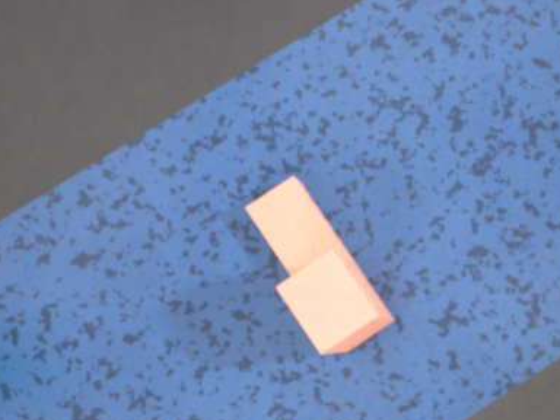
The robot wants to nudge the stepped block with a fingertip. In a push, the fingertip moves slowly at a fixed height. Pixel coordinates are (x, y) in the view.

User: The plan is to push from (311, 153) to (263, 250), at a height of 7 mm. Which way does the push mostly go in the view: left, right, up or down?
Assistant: down

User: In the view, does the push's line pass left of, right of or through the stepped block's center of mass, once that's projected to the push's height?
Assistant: Left of it

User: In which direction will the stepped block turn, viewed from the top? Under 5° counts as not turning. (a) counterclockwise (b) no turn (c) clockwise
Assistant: a
